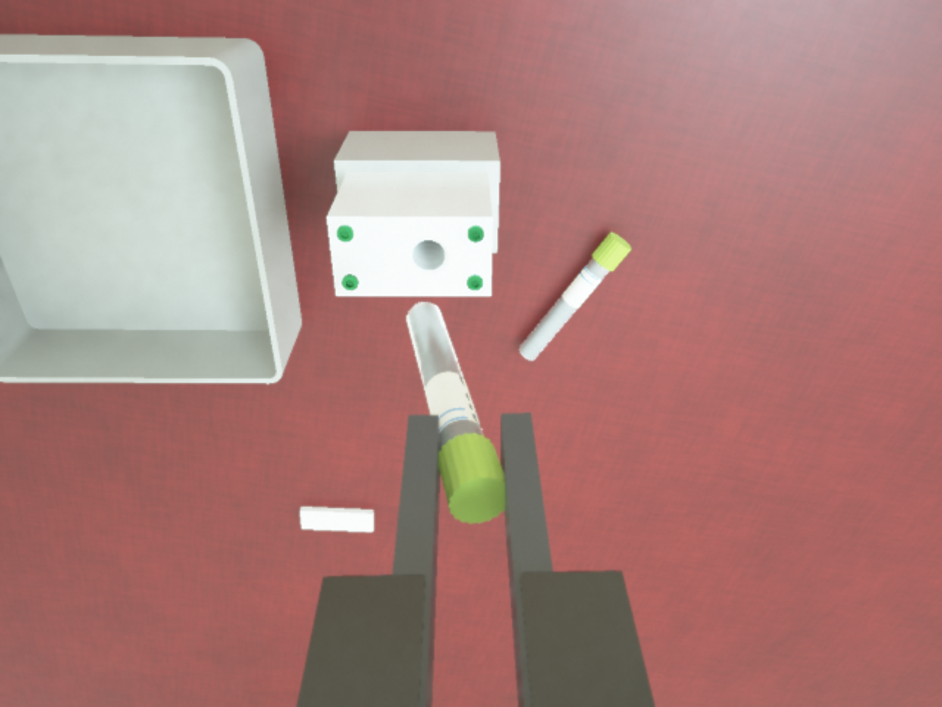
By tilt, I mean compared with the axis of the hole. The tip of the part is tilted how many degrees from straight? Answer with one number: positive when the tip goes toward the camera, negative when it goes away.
-1.8°
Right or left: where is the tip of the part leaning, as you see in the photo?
left
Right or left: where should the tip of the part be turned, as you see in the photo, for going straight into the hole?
right
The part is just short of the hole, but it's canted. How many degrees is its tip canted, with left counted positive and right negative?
+11.0°
